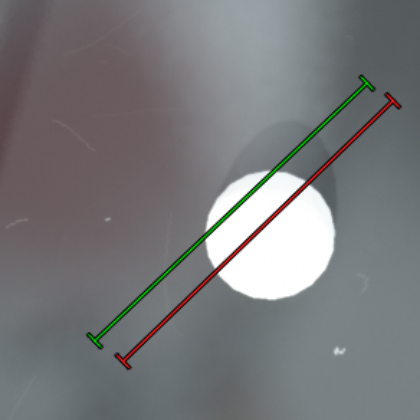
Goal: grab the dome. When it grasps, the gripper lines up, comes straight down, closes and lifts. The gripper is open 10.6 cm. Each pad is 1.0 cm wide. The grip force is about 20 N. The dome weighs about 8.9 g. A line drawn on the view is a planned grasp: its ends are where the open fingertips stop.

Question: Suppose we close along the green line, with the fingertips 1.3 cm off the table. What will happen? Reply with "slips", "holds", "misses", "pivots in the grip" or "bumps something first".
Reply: slips
